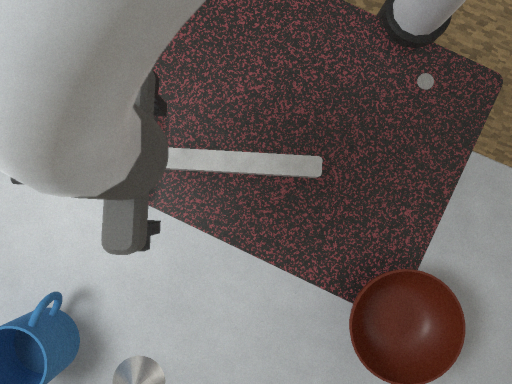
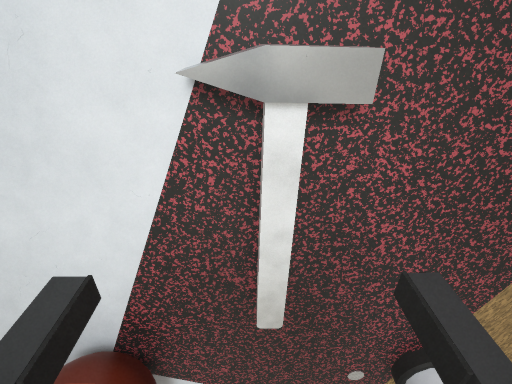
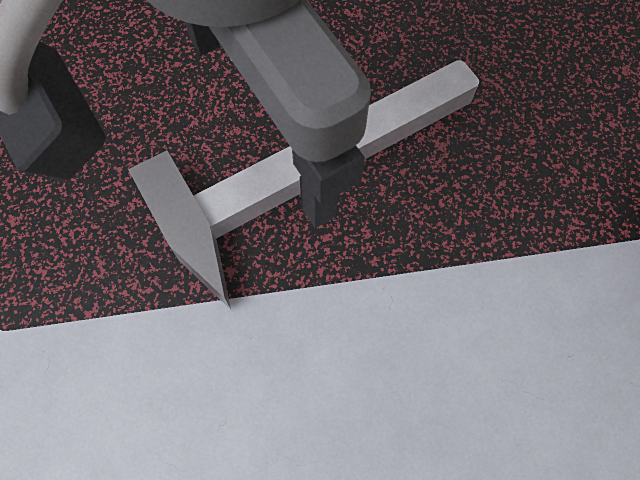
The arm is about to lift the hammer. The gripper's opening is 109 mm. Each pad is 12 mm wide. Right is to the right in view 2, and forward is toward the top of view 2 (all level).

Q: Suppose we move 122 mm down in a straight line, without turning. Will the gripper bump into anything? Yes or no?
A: No
